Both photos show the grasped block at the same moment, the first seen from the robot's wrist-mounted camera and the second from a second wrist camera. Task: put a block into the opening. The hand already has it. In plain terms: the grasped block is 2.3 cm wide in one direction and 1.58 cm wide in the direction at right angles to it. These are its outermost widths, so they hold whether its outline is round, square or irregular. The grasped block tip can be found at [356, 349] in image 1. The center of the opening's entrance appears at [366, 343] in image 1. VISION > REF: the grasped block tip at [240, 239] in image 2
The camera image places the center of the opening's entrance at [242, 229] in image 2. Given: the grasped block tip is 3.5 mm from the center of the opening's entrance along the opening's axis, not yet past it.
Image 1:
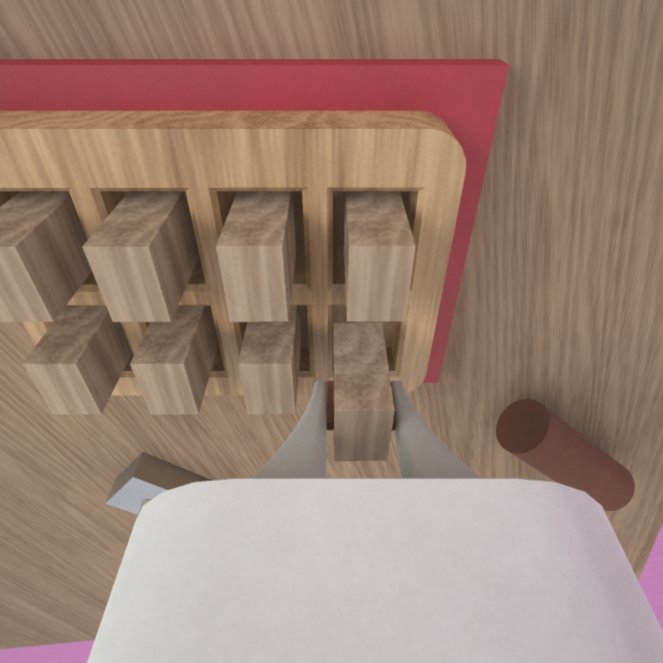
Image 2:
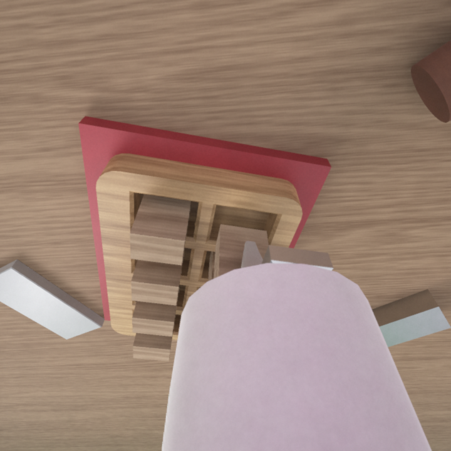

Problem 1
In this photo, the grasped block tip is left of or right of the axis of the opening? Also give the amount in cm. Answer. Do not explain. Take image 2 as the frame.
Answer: Left, 0.1 cm
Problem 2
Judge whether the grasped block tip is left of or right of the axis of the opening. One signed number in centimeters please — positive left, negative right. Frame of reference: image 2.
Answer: 0.1
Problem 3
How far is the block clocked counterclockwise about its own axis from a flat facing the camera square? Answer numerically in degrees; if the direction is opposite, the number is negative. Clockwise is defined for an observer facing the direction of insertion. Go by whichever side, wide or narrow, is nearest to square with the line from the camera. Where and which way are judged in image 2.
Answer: -14
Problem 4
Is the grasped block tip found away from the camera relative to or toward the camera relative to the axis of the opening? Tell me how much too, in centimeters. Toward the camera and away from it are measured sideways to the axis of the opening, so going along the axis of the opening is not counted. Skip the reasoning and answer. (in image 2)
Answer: Away, 0.3 cm
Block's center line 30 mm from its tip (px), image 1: [361, 418]
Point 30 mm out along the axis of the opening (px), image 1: [372, 410]
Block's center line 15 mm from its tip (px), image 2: [241, 261]
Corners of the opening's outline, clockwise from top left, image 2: [216, 206], [278, 216], [265, 249], [209, 241]
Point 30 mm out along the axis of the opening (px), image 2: [244, 275]
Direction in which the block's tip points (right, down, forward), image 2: [0.01, -0.65, 0.76]
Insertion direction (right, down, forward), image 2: [0.01, -0.65, 0.76]
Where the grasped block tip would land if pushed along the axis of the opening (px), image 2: [240, 234]
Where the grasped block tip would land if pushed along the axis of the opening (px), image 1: [356, 342]
